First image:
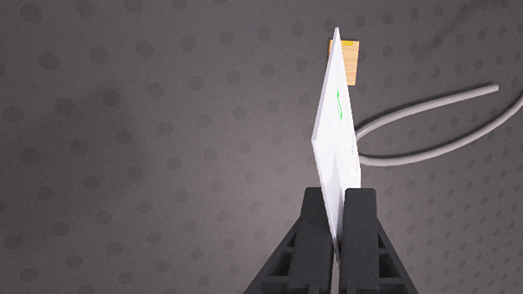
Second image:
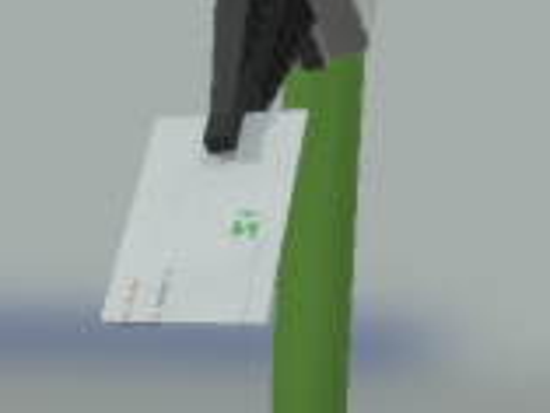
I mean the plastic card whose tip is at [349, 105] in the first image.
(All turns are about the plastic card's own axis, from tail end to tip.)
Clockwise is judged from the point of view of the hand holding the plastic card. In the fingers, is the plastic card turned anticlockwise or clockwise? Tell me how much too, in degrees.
8.8° anticlockwise

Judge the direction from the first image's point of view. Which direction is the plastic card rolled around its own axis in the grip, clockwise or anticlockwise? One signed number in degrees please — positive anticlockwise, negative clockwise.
8.8

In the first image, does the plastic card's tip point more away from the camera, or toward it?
away

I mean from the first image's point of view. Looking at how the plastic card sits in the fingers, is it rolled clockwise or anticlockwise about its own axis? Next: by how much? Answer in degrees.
8.8° anticlockwise
